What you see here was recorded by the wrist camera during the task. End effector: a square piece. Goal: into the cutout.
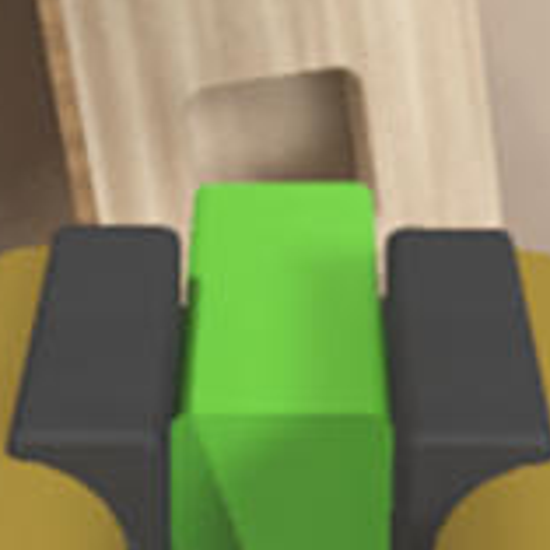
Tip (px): (282,264)
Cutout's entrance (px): (283,163)
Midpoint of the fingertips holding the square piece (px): (281,386)
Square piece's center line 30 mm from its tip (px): (281,504)
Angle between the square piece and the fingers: 0°
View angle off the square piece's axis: 28°
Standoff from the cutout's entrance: 23.3 mm
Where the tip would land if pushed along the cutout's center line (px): (247,161)
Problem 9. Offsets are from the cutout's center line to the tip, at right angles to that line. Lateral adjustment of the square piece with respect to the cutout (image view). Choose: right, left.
Right
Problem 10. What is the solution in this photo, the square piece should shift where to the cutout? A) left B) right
B
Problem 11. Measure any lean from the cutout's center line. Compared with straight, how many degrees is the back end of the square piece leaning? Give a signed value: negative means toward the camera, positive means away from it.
+4°
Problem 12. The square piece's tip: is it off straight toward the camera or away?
Toward, by 4°.
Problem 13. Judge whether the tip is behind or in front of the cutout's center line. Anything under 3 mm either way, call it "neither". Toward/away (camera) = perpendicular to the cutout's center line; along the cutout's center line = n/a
neither
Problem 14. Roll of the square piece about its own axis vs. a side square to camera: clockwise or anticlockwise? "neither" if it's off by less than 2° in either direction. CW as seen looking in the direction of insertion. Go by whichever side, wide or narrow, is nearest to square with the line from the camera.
neither
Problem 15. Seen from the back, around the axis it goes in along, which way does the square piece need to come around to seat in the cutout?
Counterclockwise
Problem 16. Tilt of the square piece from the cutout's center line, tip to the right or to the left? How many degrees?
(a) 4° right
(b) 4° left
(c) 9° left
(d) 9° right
d
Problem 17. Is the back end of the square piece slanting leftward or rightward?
It slants leftward.
